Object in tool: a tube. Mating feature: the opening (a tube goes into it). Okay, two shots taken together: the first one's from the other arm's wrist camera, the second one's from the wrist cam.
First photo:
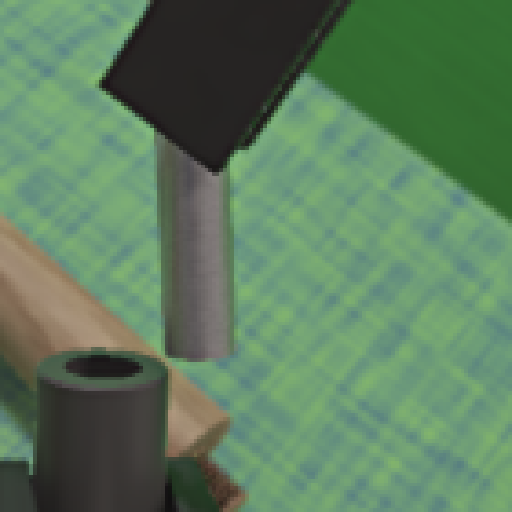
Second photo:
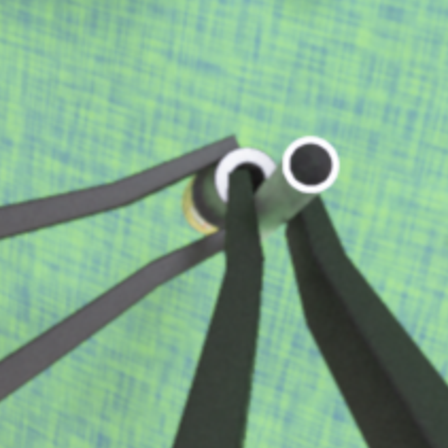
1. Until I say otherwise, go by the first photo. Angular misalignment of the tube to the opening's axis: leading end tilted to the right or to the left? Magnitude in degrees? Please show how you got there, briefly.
Leading end at [199, 350]
10 mm back along its center line: [196, 257]
If it were straight, that would be at [204, 256]
The difference has a component of 7.2 px to the left
At about 9.74 px/mm, that's 7.2 / 9.74 = 0.7 mm
Its tail end leans asin(0.7 / 10) = 4° that way, so its leading end points to the right
Final answer: 4 degrees right

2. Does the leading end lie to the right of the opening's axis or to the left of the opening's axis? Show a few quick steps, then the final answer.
Leading end at [199, 350], opening at [102, 366]
Gap along the axis ≈ 2.8 mm
Pushed straight in, it lands at [198, 376]
Its miss has a component of 96.1 px to the right
Scale that way ≈ 9.54 px/mm
Offset = 96.1 / 9.54 = 10.1 mm
Final answer: Right

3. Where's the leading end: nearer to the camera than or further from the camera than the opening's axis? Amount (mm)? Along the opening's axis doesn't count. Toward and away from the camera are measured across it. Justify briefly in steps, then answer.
Leading end at [199, 350], opening at [102, 366]
Gap along the axis ≈ 2.8 mm
Pushed straight in, it lands at [198, 376]
Its miss has a component of 6.0 px nearer to the camera
Scale that way ≈ 2.9 px/mm
Offset = 6.0 / 2.9 = 2.1 mm
Final answer: 2.1 mm nearer

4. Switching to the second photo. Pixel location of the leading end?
[253, 226]

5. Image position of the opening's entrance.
[247, 179]

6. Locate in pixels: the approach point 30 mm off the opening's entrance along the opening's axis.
[267, 166]

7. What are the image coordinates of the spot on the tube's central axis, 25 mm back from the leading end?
[267, 211]

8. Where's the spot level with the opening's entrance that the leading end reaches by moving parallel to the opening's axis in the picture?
[251, 226]

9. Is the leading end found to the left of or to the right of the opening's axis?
Right

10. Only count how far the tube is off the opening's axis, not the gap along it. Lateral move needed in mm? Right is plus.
-0.7 mm

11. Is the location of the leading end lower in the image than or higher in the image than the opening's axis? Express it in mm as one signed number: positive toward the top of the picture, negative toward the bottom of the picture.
-10.3

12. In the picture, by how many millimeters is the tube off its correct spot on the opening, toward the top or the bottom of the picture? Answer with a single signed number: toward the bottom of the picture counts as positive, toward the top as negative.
+10.3 mm

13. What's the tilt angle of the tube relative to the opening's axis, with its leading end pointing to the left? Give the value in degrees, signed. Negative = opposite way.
-1
